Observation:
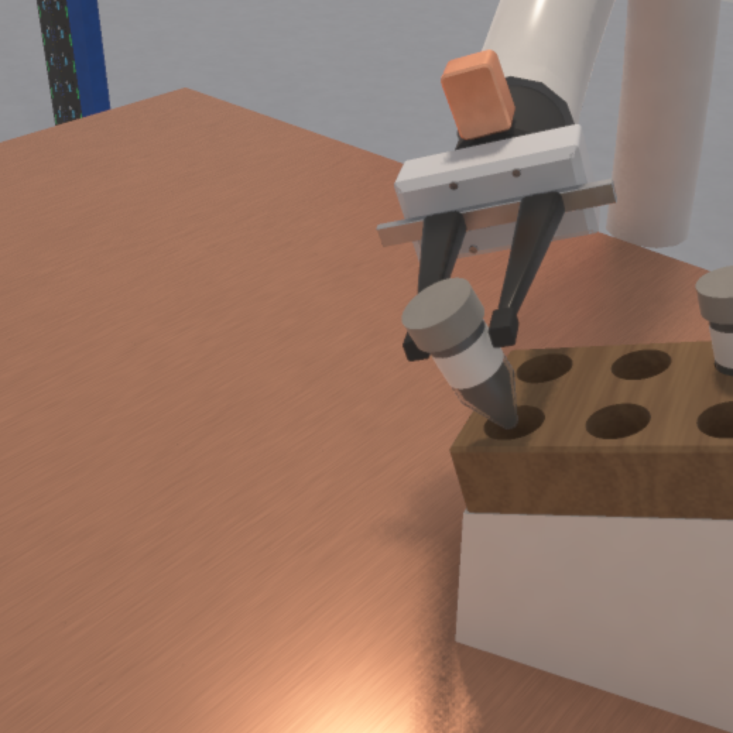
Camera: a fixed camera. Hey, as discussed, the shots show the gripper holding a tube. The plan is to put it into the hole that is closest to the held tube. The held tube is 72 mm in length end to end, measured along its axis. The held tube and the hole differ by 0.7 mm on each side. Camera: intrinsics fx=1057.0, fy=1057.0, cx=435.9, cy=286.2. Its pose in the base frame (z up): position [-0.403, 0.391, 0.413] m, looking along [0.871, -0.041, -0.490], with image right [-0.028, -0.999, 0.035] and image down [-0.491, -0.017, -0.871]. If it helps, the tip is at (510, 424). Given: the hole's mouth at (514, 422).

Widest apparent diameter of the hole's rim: 63 px
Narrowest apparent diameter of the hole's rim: 32 px
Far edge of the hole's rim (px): (510, 407)
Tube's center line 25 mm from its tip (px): (486, 384)
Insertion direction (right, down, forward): [0.25, 0.89, 0.37]
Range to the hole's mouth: 48.6 cm
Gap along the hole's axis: 3.3 mm
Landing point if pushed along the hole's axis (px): (512, 430)

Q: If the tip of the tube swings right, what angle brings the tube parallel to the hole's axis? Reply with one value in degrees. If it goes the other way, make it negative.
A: -14

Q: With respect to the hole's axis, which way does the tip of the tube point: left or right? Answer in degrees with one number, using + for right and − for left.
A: +14

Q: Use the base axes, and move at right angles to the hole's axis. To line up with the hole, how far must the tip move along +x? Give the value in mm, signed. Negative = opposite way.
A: +6.4

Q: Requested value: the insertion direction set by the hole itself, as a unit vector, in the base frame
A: [-0.12, -0.28, -0.95]

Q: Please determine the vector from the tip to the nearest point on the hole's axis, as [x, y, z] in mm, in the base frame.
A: [6.4, -1.4, -0.4]

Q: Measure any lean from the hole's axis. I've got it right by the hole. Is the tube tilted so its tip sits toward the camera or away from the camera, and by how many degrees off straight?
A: Tip away from the camera, 7°

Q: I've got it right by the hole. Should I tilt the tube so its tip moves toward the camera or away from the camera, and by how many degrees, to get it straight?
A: Tip toward the camera, 7°

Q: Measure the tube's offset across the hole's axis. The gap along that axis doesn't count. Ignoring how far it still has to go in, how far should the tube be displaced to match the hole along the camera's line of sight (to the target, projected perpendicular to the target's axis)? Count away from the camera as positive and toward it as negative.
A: +6.3 mm
